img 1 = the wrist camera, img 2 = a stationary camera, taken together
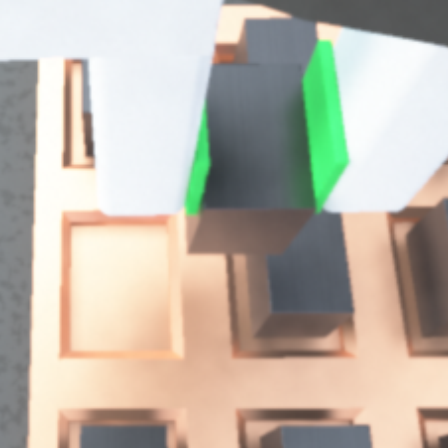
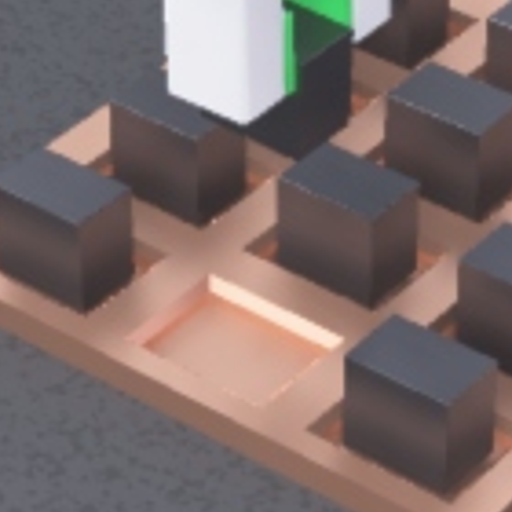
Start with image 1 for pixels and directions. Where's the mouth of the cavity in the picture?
(119, 281)
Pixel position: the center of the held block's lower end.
(229, 189)
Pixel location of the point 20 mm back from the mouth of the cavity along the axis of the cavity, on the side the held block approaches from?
(120, 250)
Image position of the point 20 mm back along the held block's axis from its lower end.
(252, 137)
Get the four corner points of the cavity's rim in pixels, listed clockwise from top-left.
(70, 218), (167, 217), (173, 348), (68, 349)
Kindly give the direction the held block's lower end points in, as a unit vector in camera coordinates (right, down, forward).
[0.01, 0.35, 0.94]
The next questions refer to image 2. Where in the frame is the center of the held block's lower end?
(274, 121)
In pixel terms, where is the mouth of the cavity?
(234, 339)
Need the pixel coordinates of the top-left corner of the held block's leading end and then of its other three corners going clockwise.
(200, 116), (251, 81), (348, 126), (297, 163)
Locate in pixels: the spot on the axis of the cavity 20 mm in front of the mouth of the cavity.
(233, 253)
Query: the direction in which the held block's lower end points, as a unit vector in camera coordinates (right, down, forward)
[-0.01, 0.78, 0.63]
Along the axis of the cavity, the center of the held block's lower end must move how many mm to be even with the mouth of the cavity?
37.5 mm
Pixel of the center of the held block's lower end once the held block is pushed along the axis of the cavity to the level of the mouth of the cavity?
(274, 283)
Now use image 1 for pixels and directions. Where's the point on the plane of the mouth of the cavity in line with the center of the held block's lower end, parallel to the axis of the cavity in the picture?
(204, 260)
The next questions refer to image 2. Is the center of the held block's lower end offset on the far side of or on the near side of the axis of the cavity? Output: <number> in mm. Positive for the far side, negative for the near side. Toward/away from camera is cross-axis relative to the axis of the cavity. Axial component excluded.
16.7
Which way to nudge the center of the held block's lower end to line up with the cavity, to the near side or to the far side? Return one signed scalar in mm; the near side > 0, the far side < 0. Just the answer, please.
16.7
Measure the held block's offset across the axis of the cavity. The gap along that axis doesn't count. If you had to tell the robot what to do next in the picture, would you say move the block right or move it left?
I'd say move it left.
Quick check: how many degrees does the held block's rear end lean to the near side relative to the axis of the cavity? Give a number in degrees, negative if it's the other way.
0
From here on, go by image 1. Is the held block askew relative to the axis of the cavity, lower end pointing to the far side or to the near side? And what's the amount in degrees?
far side, 1 deg
